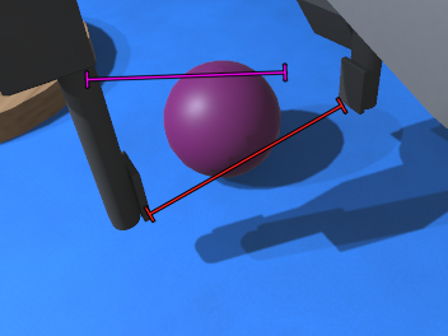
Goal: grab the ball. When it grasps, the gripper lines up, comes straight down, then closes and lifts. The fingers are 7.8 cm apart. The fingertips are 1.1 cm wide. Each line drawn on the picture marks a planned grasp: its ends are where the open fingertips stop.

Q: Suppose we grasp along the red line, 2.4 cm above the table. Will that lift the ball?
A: No.
